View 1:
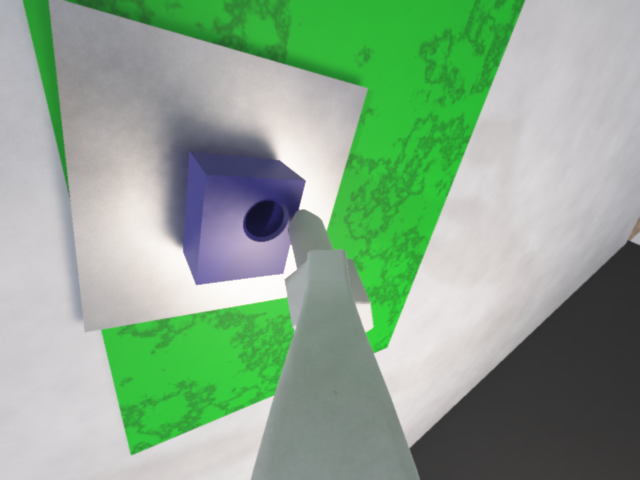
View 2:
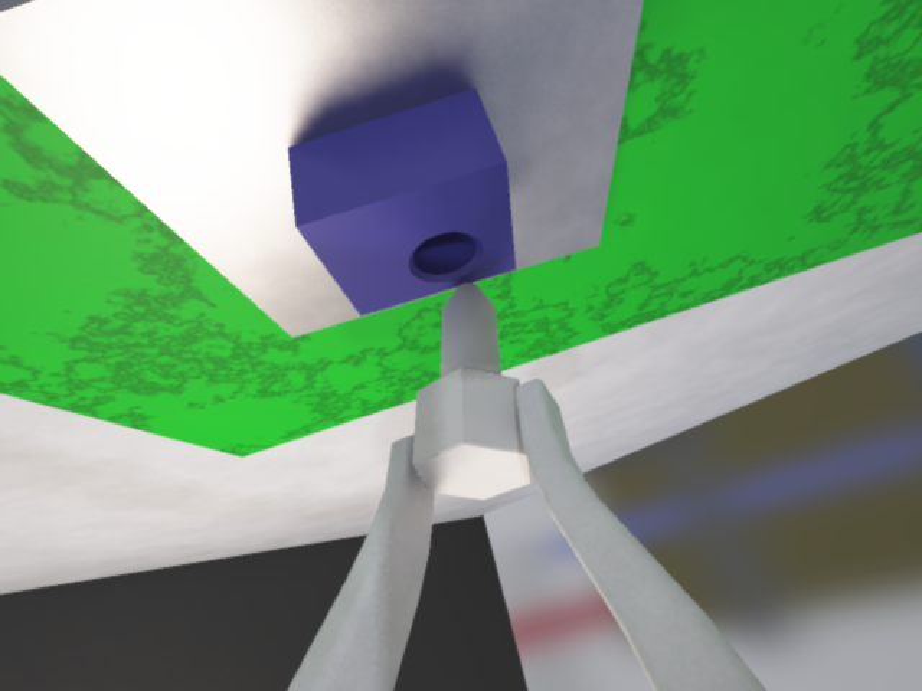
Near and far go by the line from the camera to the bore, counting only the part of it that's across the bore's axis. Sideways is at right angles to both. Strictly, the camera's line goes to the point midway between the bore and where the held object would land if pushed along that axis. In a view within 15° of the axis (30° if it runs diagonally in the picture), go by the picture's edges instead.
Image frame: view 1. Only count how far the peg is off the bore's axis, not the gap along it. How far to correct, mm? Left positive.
15.3 mm
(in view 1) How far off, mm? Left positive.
-15.3 mm
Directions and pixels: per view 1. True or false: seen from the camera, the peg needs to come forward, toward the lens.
True
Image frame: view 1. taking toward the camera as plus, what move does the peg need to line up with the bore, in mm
+11.6 mm
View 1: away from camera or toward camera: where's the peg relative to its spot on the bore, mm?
away from camera, 11.6 mm
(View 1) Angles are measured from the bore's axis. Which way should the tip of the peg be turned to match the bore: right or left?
Left
